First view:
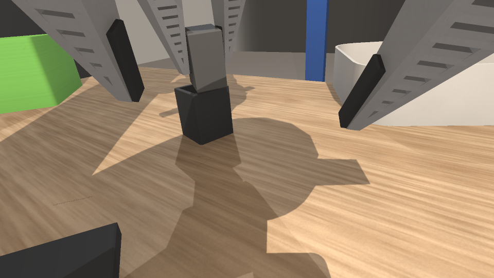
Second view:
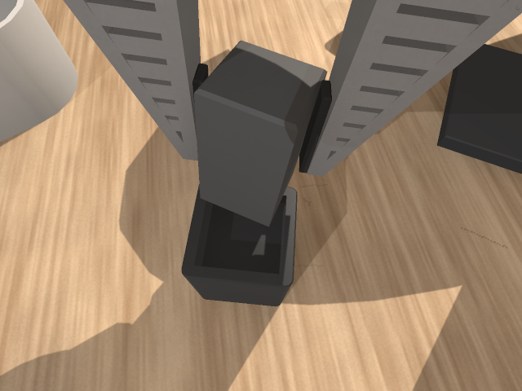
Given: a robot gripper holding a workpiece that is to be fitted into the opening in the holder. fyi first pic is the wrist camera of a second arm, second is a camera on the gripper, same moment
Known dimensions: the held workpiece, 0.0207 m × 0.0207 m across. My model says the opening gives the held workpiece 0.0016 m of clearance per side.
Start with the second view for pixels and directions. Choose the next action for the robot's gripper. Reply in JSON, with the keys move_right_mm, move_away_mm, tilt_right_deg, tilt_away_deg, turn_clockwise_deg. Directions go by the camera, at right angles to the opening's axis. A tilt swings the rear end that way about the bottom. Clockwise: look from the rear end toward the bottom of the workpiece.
{"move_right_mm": -2.2, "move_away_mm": -11.8, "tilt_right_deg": -6, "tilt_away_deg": -7, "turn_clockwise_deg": -17}

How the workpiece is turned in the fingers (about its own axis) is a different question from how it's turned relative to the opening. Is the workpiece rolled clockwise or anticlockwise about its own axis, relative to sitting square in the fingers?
clockwise

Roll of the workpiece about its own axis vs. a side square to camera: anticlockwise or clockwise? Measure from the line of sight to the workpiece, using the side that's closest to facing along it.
clockwise

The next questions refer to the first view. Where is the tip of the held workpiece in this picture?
(208, 84)

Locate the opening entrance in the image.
(201, 87)

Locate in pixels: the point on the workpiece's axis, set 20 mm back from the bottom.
(204, 56)

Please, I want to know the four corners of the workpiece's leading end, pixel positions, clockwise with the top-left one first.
(191, 82), (217, 77), (226, 87), (198, 93)

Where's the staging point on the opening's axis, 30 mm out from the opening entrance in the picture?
(194, 43)

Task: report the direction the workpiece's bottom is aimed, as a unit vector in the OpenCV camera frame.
[0.05, 0.82, 0.57]

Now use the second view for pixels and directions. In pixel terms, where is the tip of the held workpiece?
(248, 186)

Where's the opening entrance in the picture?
(242, 228)

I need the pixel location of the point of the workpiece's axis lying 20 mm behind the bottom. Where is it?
(256, 138)

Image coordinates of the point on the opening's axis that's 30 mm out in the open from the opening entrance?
(239, 175)

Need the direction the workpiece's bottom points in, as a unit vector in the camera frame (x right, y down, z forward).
[-0.12, 0.56, 0.82]

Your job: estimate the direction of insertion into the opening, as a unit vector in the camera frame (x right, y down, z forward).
[-0.03, 0.45, 0.89]

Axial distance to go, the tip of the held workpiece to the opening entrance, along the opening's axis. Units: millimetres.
3.4 mm

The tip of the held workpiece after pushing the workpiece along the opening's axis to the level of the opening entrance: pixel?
(248, 192)

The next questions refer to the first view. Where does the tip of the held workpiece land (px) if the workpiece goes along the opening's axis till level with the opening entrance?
(209, 89)
